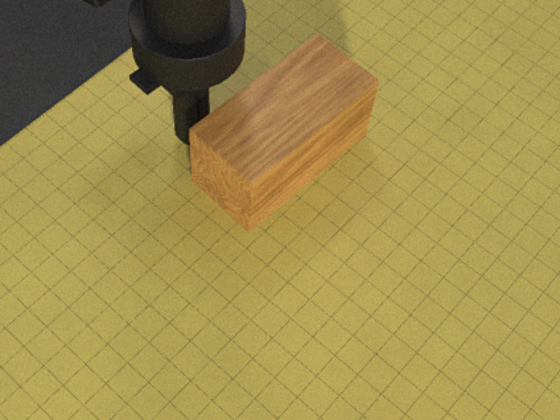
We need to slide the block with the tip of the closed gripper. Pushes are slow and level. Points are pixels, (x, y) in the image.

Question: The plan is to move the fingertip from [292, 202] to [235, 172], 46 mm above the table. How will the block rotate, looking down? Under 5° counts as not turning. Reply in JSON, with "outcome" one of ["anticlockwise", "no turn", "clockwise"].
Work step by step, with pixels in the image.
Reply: In the image, it goes mostly left.
The center of mass is at [283, 131]. Projected to the push's height, it's at [284, 122].
The push's line passes below the center of mass.
Pushing left, below the center of mass, turns it clockwise.
Answer: {"outcome": "clockwise"}
